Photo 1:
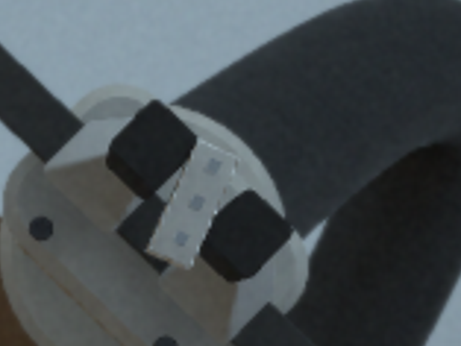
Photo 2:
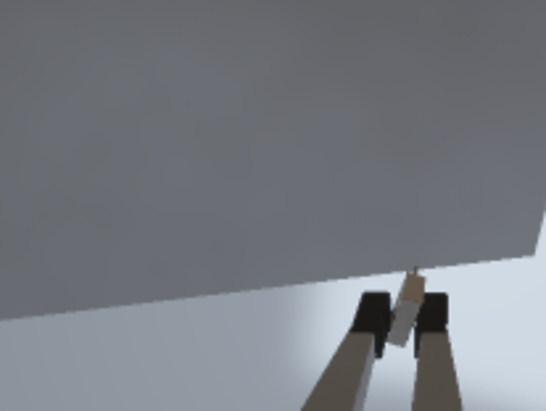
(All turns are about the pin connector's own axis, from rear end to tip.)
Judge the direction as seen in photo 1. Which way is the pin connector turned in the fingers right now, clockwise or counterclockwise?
counterclockwise
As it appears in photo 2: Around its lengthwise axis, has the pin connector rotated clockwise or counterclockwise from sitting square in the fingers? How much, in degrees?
clockwise, 20°
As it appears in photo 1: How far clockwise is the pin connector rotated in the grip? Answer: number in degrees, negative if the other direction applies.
-20
